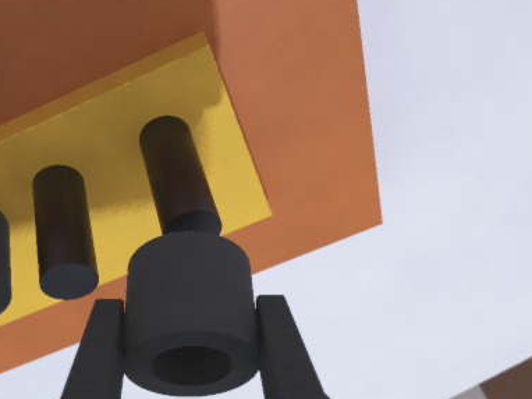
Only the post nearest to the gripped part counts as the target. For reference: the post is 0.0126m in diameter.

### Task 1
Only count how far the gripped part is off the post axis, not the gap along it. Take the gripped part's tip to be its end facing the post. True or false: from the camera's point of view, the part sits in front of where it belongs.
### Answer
False
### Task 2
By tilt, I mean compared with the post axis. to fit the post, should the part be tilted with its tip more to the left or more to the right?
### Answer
left
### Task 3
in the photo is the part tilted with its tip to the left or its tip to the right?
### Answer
right
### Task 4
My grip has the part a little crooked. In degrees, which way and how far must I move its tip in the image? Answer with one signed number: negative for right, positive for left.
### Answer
11°
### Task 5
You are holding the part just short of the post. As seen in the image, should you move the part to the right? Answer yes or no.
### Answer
Yes
